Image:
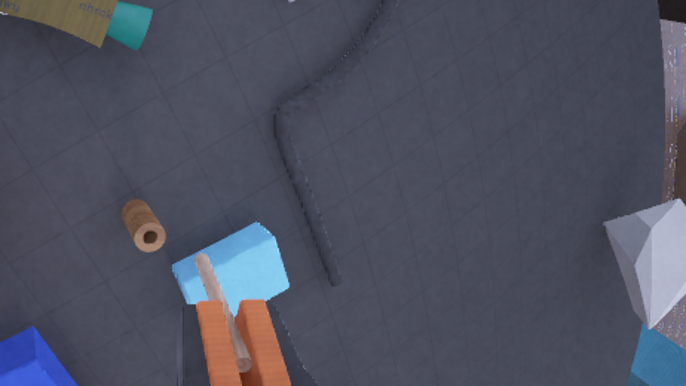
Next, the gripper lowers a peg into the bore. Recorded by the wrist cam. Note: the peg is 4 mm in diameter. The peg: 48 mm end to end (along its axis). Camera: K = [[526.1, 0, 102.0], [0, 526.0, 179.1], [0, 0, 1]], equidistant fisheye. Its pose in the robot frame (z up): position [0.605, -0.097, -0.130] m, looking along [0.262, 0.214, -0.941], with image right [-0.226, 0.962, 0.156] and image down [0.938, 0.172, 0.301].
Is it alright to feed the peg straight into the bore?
Not yet. Tilt the peg's rear end 8° to the right, pivoting on its tip. Move the peg 10.2 mm to the left and 0.8 mm toward the bottom of the picture. Then guide it straight in.

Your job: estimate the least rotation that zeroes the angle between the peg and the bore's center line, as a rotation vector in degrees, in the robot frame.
[-8, -2, 0]

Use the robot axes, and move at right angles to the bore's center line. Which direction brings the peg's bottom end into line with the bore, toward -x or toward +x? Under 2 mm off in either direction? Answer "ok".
+x

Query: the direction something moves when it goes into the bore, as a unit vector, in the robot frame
[0.00, 0.00, -1.00]

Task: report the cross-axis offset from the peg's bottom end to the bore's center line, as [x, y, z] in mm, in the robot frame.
[3.1, -9.8, 0.0]

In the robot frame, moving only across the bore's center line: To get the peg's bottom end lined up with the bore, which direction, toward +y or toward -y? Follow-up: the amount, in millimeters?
9.8 mm -y

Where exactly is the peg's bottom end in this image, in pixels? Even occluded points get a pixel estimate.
(201, 259)

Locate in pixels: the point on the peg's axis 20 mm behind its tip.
(215, 295)

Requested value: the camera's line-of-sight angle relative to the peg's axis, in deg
29

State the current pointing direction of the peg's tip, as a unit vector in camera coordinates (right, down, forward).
[-0.01, -0.31, 0.95]

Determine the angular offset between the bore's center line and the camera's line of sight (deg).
28

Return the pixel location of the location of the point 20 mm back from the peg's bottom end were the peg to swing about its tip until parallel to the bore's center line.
(226, 294)

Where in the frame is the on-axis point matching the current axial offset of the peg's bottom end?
(166, 264)

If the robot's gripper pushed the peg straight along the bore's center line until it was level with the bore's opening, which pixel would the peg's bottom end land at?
(181, 233)
